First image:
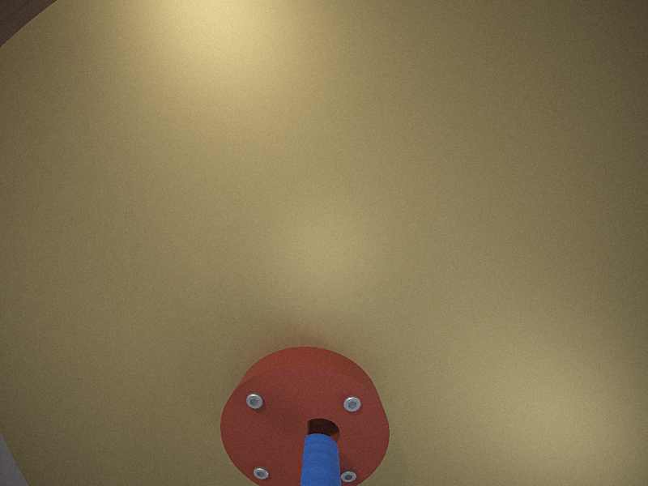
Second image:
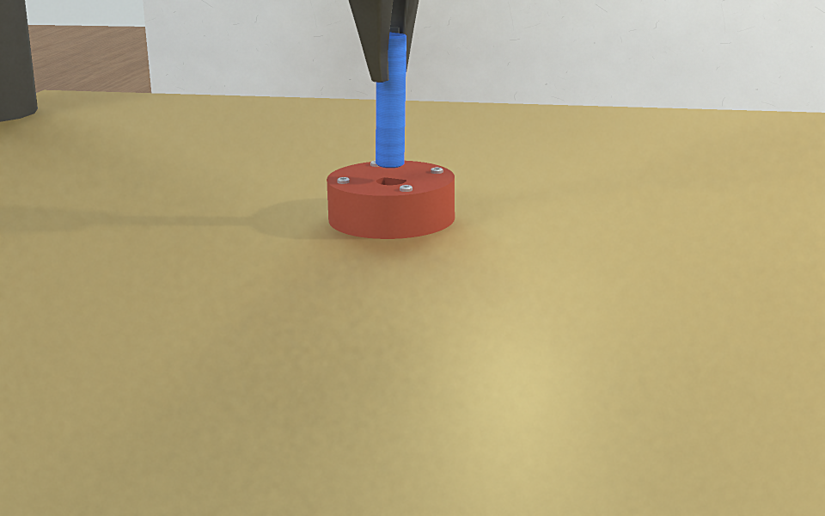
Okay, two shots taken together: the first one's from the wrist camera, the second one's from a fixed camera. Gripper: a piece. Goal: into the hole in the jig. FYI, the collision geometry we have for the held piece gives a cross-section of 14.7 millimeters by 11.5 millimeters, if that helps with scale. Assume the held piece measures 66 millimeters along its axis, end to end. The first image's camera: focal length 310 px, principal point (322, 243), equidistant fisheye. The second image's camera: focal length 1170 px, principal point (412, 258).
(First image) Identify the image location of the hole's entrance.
(319, 434)
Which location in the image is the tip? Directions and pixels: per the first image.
(317, 448)
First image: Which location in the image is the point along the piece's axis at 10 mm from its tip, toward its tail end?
(316, 464)
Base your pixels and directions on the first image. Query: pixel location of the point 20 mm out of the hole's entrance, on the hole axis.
(318, 466)
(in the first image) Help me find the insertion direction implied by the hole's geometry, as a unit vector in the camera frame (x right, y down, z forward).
[0.01, 0.03, 1.00]
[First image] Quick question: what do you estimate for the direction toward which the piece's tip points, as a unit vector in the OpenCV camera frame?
[0.00, 0.07, 1.00]
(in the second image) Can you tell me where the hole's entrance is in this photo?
(391, 180)
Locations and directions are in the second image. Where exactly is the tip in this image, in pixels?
(389, 164)
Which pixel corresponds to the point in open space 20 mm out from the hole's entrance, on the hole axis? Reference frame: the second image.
(390, 142)
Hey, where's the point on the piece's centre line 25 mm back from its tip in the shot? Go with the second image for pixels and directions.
(390, 116)
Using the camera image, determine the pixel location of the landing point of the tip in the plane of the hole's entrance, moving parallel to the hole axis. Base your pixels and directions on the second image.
(390, 180)
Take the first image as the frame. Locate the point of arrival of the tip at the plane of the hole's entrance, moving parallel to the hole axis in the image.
(317, 436)
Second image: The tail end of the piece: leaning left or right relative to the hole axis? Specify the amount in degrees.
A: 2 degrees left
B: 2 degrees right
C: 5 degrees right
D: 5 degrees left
B
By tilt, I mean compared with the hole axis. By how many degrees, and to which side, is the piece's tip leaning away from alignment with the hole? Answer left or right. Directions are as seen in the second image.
2 degrees, left
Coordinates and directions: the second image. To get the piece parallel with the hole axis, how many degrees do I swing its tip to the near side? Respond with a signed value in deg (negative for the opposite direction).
1
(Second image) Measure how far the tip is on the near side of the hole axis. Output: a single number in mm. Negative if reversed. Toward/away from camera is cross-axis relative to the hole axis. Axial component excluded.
-1.0
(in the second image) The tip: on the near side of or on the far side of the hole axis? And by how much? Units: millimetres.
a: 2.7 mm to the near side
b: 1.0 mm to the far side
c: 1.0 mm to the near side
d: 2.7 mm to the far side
b
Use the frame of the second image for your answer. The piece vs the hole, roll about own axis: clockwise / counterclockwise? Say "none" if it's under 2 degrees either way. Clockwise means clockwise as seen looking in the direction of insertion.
none
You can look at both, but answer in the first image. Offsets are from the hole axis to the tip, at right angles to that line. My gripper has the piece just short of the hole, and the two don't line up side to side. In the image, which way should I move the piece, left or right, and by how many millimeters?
Right, 0.7 mm
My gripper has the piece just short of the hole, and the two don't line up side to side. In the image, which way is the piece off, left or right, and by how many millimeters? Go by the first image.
Left, 0.7 mm
